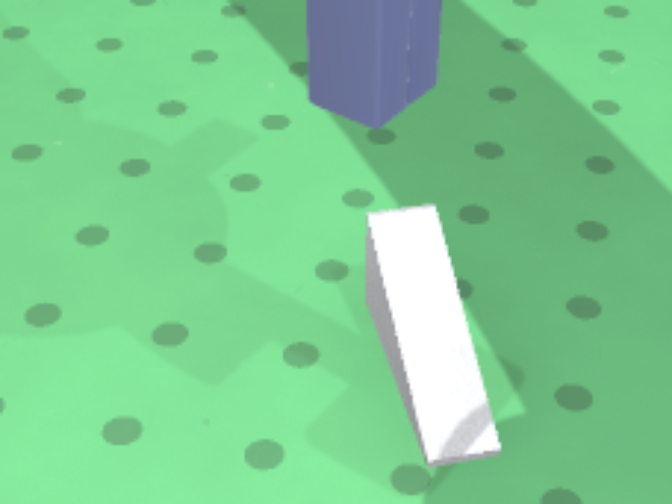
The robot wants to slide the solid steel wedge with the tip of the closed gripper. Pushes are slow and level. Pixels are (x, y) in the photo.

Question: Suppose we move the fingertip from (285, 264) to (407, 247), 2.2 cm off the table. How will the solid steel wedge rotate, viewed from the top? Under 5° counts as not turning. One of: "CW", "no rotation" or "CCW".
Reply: CW
